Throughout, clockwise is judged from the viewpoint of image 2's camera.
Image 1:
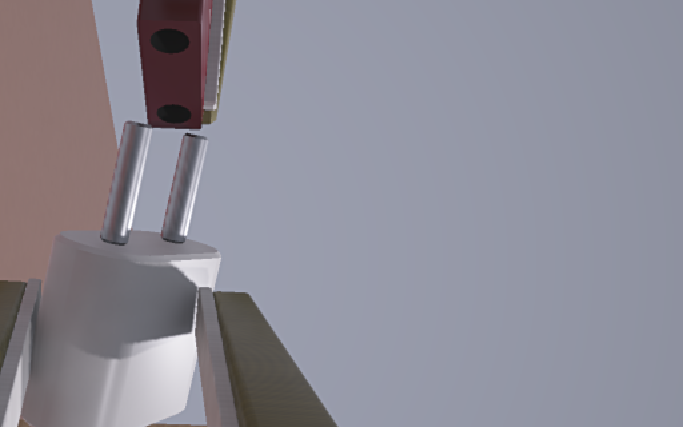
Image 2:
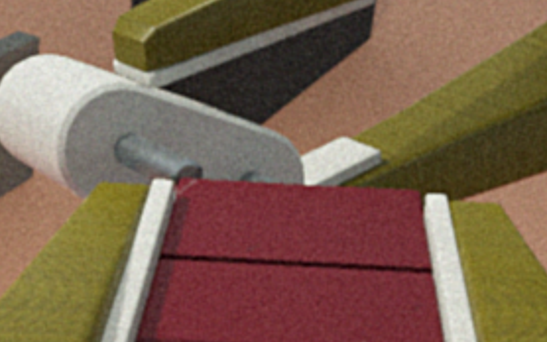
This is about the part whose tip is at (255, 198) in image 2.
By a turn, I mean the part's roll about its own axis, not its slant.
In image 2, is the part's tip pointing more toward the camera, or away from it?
Toward
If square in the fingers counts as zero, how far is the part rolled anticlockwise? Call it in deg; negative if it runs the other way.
-32
